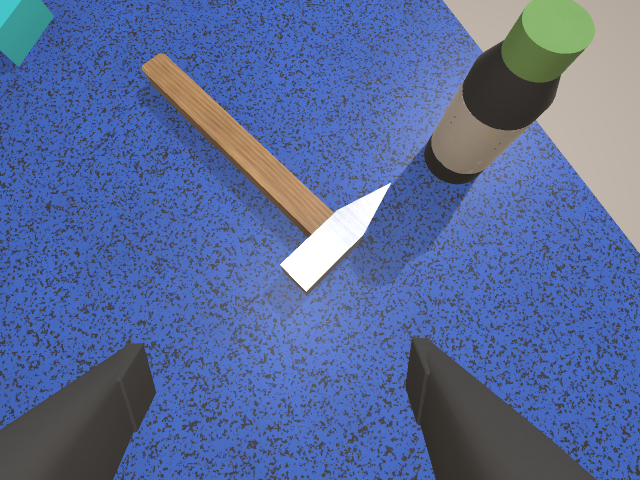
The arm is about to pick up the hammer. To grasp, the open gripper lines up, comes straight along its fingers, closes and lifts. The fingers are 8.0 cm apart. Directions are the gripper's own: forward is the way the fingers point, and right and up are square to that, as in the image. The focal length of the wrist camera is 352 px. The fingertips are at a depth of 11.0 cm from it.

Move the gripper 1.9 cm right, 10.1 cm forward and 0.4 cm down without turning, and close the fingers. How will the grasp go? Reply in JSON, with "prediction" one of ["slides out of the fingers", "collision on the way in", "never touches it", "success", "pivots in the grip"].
{"prediction": "success"}

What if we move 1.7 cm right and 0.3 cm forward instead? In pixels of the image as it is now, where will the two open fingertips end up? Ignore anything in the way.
(207, 359) and (455, 354)

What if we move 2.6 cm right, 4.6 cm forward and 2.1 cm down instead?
(260, 326) and (434, 323)

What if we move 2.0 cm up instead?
(137, 316) and (414, 311)

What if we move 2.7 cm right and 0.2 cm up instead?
(236, 360) and (493, 355)

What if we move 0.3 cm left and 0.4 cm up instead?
(137, 357) and (399, 352)

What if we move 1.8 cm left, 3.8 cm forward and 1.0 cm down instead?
(151, 319) and (341, 316)

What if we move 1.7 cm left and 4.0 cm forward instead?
(148, 297) and (343, 294)

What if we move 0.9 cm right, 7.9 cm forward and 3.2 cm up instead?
(223, 194) and (391, 192)
